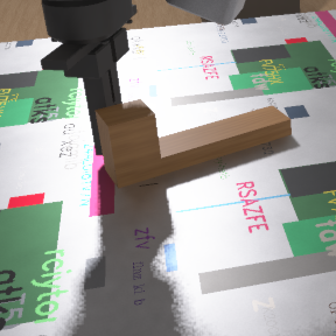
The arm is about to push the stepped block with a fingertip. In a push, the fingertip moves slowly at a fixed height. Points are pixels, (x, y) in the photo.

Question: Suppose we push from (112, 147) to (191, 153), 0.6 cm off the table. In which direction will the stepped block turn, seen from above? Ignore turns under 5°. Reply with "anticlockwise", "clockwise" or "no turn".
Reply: anticlockwise
